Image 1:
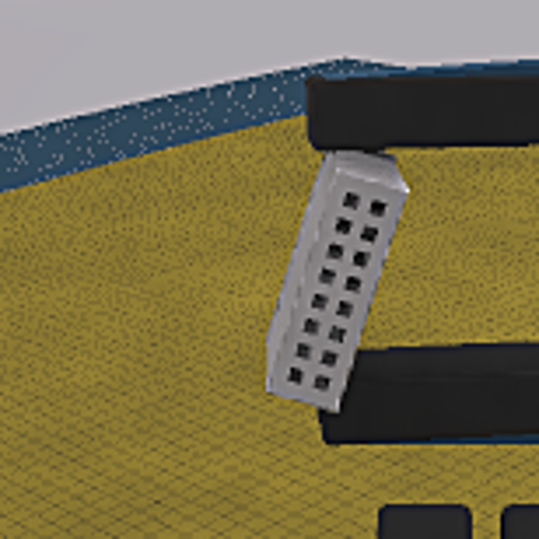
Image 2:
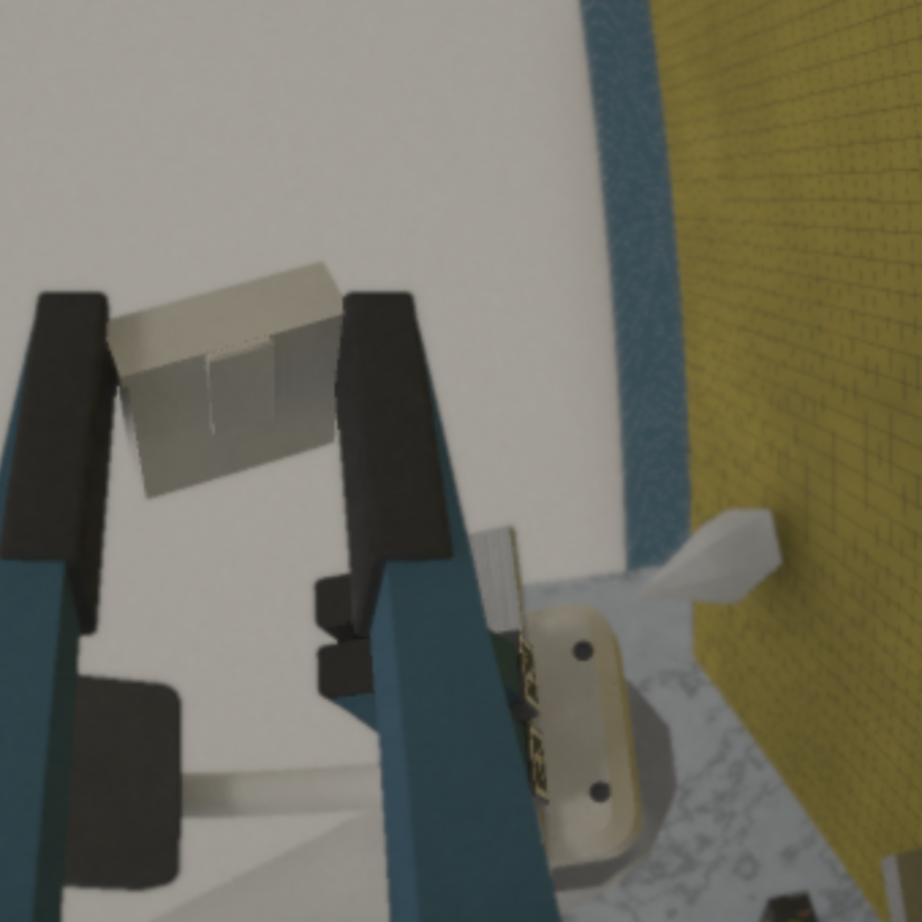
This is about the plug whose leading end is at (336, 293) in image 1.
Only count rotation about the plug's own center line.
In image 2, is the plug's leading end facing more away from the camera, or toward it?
away
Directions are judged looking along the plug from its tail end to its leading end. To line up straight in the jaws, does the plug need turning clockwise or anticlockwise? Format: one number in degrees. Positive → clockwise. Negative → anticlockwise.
19
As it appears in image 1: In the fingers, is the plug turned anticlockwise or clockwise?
clockwise
